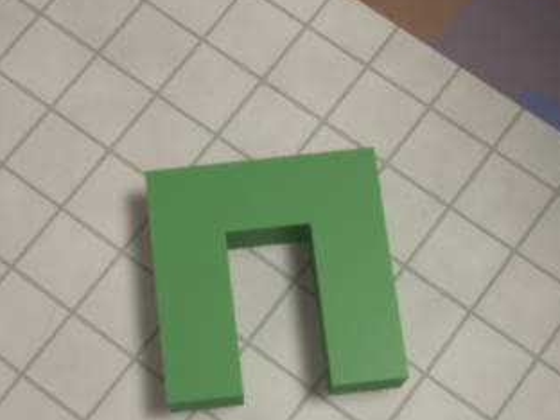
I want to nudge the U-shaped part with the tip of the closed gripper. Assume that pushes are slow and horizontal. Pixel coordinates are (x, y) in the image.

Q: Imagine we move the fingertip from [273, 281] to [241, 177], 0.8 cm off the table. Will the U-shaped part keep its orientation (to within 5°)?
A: Yes.
